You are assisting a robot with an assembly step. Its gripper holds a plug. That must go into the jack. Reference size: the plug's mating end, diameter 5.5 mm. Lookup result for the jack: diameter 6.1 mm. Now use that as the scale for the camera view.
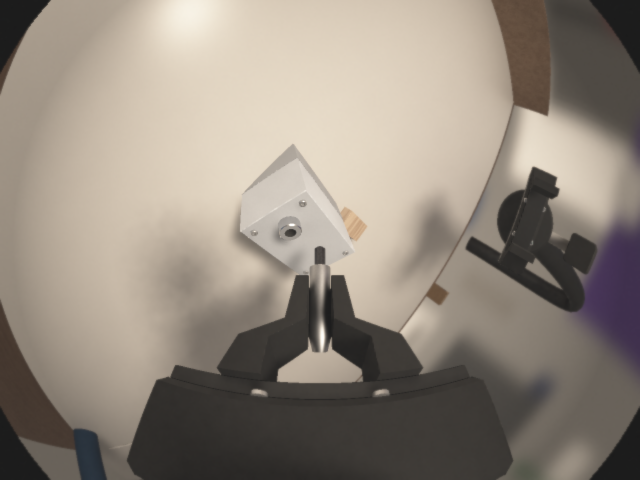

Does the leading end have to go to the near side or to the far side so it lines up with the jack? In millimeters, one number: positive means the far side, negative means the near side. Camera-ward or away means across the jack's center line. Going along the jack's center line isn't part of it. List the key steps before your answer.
Leading end at [320, 247], jack at [290, 233]
Gap along the axis ≈ 9.2 mm
Pushed straight in, it lands at [316, 234]
Its miss has a component of 7.2 px to the far side
Scale that way ≈ 1.28 px/mm
Offset = 7.2 / 1.28 = 5.6 mm
So: -5.6
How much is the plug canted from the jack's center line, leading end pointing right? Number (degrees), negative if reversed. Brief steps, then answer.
Leading end at [320, 247]
50 mm back along its center line: [320, 349]
If it were straight, that would be at [346, 343]
The difference has a component of 26.9 px left
At about 2.4 px/mm, that's 26.9 / 2.4 = 11.2 mm
Its rear end leans asin(11.2 / 50) = 13° that way, so its leading end points right
So: +13
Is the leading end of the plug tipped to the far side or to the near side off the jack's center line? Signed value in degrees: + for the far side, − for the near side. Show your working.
If it were straight, the plug would be seen about 52° from end-on
It's seen about 64° from end-on
Its rear end leans 64 - 52 = 12° to the far side, so its leading end points to the near side
So: -12
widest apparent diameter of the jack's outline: 12 px
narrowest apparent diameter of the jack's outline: 8 px
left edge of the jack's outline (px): [284, 234]
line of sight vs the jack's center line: 47°
